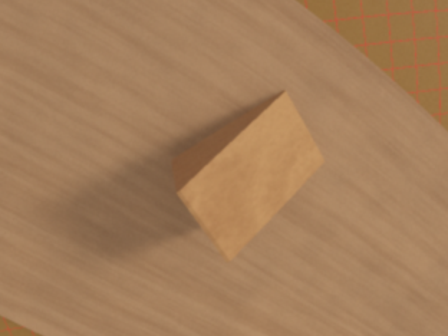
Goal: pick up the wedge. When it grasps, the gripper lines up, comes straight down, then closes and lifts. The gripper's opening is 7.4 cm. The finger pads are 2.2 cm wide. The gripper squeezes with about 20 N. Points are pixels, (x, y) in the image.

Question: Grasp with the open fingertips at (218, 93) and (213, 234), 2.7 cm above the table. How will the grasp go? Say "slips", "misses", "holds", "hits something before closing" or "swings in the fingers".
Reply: hits something before closing
